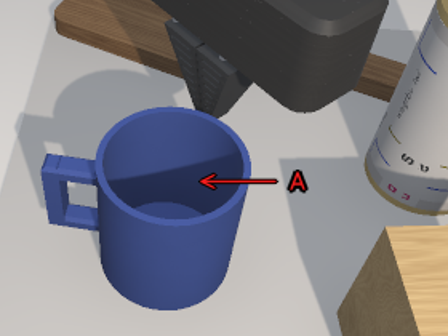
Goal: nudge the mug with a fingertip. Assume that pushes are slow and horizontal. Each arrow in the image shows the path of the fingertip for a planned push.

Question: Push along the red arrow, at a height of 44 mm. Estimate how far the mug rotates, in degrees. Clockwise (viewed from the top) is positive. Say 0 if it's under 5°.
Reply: -20

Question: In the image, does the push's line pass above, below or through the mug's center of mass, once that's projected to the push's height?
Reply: Above it

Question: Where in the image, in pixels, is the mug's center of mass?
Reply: (156, 216)

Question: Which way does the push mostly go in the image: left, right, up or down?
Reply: left
